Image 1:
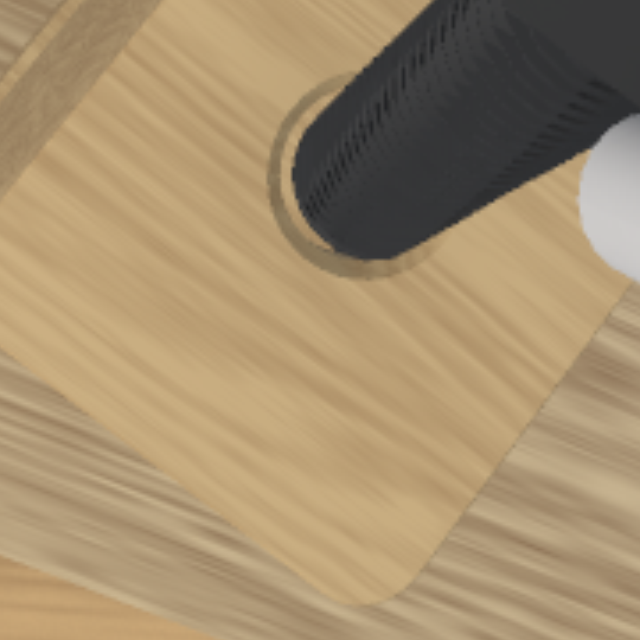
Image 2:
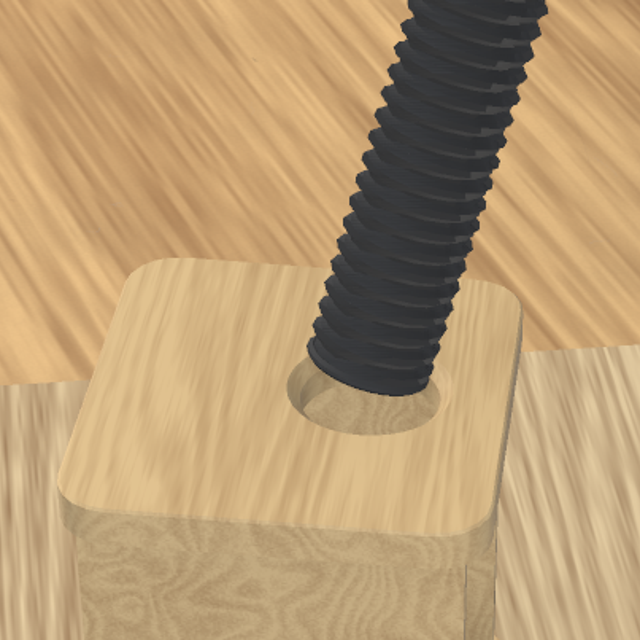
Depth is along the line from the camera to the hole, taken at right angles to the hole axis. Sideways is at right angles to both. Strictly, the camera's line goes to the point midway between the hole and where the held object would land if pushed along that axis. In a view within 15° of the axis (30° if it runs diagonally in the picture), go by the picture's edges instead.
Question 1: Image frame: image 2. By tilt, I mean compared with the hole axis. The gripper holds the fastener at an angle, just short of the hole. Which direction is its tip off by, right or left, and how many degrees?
Left, 16 degrees
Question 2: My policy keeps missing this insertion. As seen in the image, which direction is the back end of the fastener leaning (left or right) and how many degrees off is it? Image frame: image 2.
Right, 16 degrees
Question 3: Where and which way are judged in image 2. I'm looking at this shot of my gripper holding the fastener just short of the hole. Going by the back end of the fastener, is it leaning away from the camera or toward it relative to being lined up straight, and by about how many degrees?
Away from the camera, 10°
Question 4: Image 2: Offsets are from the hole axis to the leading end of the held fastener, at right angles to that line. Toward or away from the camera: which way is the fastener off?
Away from the camera
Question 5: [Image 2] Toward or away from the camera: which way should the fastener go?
Toward the camera
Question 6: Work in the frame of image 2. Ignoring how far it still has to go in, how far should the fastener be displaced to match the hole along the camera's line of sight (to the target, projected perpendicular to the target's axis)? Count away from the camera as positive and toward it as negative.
-0.8 mm
